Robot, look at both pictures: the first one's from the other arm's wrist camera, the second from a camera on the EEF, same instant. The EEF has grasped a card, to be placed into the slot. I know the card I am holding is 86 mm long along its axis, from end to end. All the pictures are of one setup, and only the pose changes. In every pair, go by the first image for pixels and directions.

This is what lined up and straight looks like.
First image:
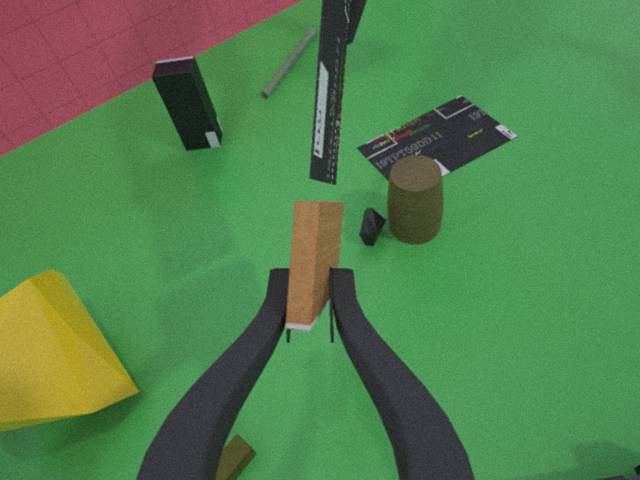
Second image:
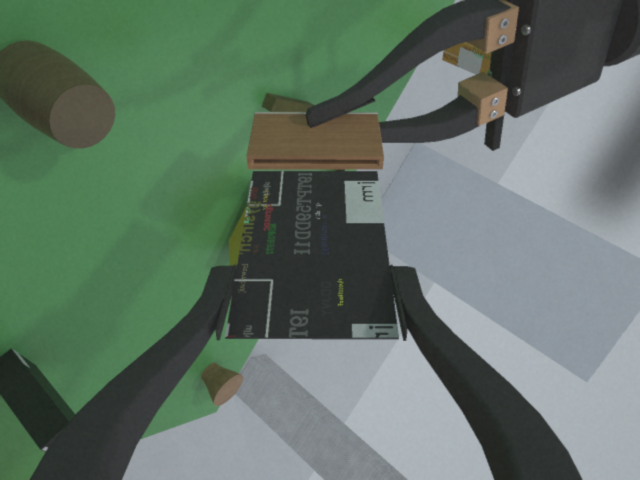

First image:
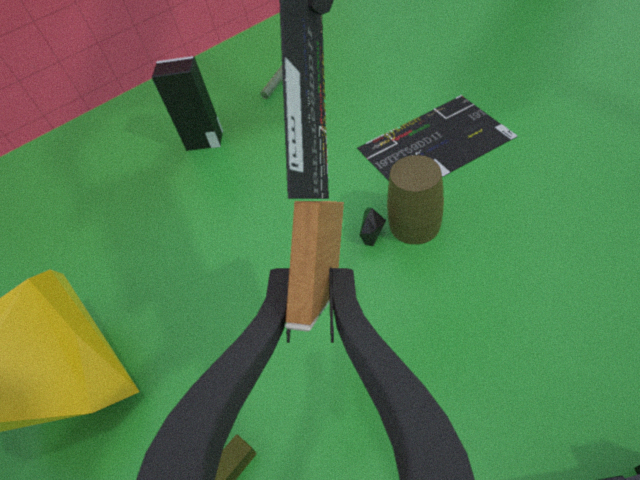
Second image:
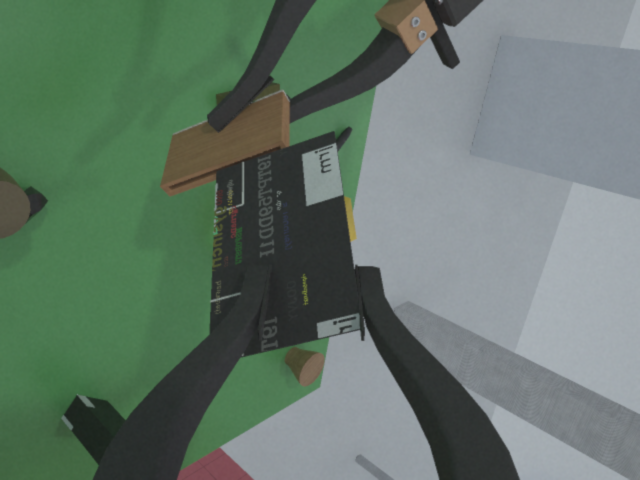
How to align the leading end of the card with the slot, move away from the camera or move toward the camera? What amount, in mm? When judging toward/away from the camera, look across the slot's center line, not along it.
away, 24.5 mm
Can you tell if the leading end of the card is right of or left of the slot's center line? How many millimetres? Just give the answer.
left, 3.6 mm
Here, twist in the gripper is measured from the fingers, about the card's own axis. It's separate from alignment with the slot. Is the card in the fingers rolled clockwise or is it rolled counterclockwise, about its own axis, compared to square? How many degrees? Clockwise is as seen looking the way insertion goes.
counterclockwise, 21.1 degrees
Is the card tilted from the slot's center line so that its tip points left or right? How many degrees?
right, 6.4 degrees
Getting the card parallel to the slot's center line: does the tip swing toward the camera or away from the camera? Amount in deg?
away, 0.9 degrees
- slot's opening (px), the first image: (323, 201)
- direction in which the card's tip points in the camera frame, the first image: [0.04, 1.00, 0.08]
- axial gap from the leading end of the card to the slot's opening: 0.9 mm

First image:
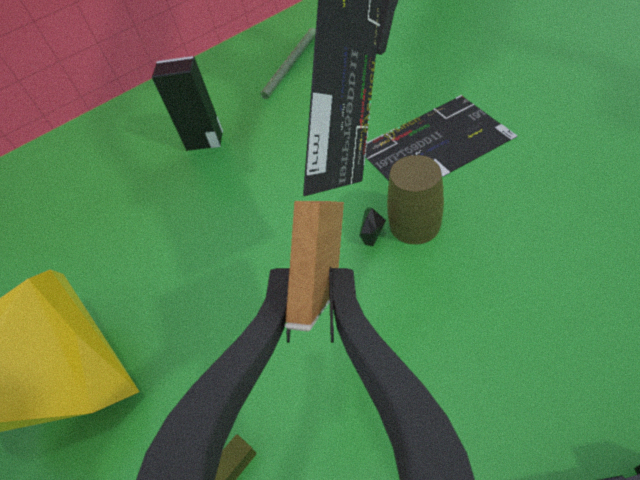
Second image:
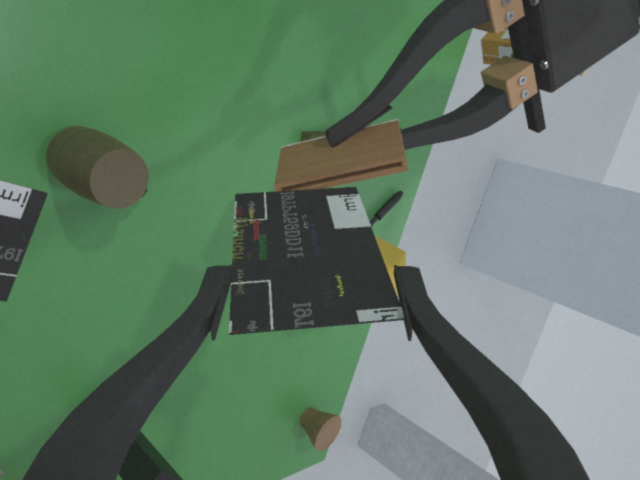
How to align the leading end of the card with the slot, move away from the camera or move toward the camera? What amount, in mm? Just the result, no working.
toward, 19.2 mm
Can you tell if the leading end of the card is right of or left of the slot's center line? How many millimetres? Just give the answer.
right, 4.3 mm
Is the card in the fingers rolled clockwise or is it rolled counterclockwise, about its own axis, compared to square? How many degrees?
counterclockwise, 0.2 degrees
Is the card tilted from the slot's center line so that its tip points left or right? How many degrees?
left, 0.8 degrees
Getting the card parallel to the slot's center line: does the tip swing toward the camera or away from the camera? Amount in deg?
toward, 9.6 degrees
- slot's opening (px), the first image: (323, 201)
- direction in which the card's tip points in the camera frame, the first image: [-0.09, 0.96, 0.26]
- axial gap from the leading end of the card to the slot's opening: 5.3 mm

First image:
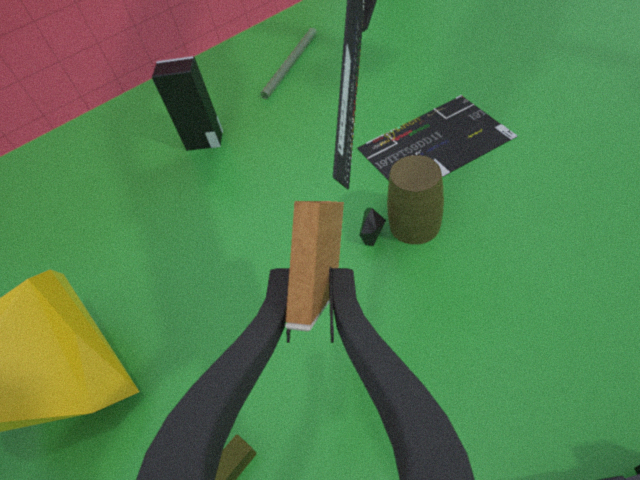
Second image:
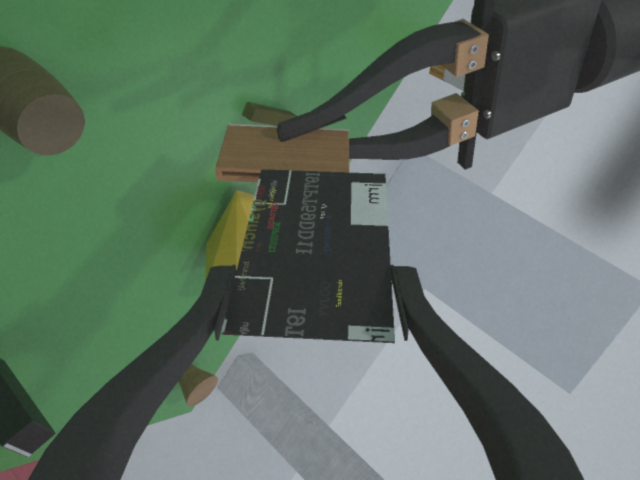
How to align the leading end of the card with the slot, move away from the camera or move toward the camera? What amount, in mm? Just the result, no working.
away, 19.1 mm
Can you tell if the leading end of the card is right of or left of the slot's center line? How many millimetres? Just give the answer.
right, 5.7 mm
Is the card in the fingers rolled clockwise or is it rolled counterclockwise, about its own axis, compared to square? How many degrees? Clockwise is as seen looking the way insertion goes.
0.0 degrees
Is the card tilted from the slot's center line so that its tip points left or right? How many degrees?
left, 0.3 degrees
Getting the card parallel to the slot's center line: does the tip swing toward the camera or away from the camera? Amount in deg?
away, 1.9 degrees
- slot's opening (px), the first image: (323, 201)
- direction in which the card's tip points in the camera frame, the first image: [-0.08, 1.00, 0.06]
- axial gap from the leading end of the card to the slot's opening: 5.7 mm

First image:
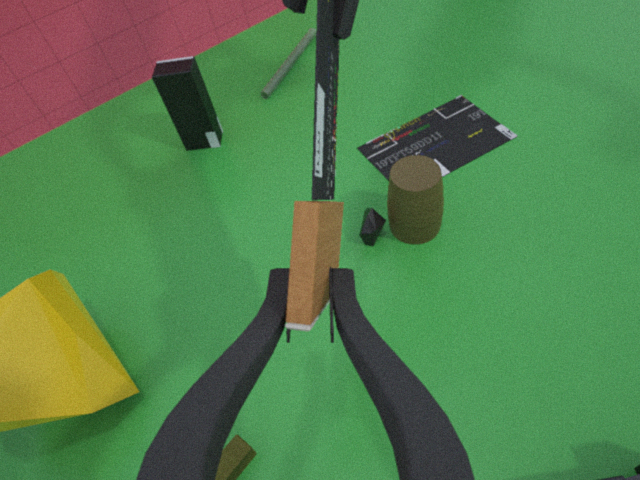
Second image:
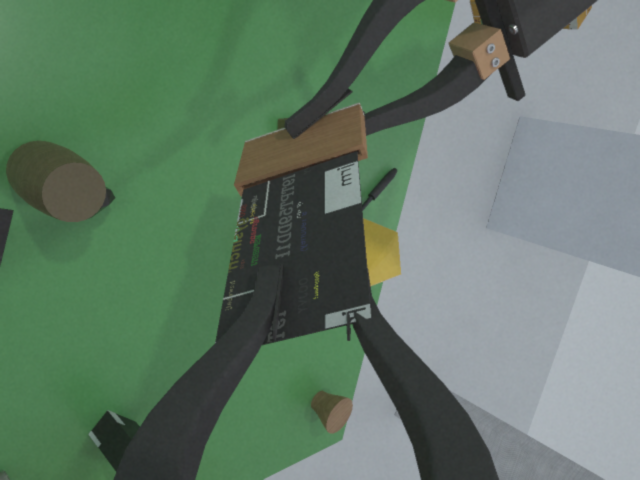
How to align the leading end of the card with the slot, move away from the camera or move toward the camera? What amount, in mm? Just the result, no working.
0.0 mm
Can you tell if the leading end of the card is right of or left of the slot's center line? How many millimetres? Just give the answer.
right, 0.4 mm
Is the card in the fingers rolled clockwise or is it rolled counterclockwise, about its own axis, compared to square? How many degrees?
counterclockwise, 22.4 degrees
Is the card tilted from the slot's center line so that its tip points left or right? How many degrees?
right, 2.5 degrees
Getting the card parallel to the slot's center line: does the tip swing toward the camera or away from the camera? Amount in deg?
away, 0.1 degrees
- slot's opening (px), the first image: (323, 201)
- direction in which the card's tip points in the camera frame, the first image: [-0.03, 1.00, 0.09]
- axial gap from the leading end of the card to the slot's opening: 0.6 mm

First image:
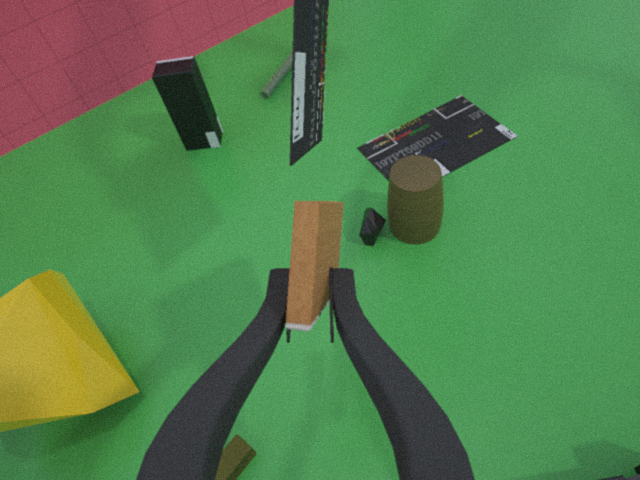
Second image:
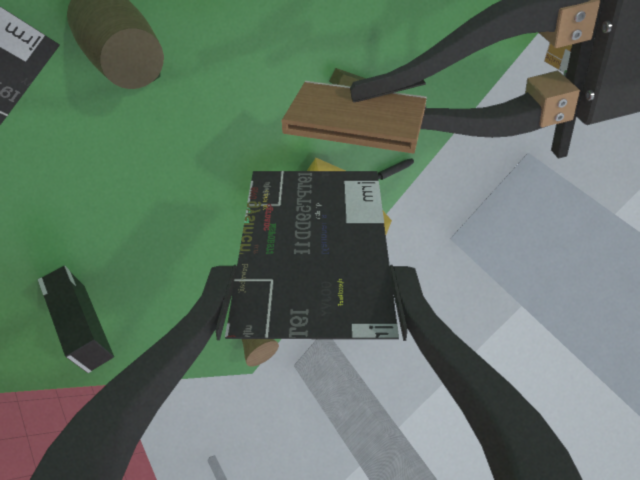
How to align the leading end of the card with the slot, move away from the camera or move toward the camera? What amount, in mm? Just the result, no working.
toward, 11.2 mm
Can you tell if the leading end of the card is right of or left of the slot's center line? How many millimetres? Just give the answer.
left, 6.7 mm
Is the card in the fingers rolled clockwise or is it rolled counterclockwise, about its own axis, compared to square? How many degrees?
0.0 degrees
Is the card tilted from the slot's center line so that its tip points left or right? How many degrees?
right, 1.6 degrees
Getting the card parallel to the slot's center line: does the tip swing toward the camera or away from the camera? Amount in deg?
toward, 15.0 degrees
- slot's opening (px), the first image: (323, 201)
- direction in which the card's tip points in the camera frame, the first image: [-0.05, 0.94, 0.35]
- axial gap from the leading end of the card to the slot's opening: 17.5 mm
